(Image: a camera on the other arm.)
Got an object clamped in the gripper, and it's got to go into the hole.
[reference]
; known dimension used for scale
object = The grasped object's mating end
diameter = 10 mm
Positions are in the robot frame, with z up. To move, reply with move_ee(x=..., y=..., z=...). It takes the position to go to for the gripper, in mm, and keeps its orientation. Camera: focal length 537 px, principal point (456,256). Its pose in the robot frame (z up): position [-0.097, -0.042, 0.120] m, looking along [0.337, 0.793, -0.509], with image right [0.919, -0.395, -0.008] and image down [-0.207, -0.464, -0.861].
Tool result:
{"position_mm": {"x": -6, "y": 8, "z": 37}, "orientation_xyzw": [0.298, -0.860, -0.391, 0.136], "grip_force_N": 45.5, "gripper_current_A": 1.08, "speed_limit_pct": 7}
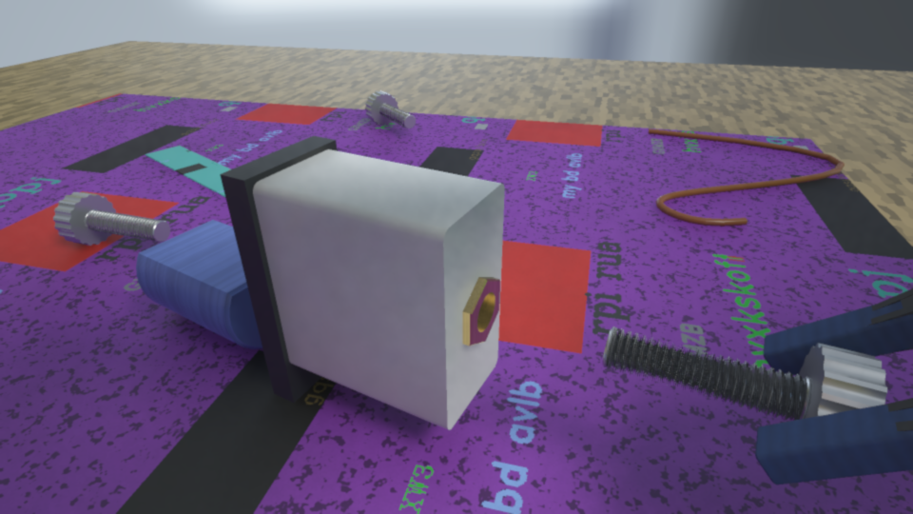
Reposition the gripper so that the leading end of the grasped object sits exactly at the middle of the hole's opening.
move_ee(x=-26, y=31, z=37)

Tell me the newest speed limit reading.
7%
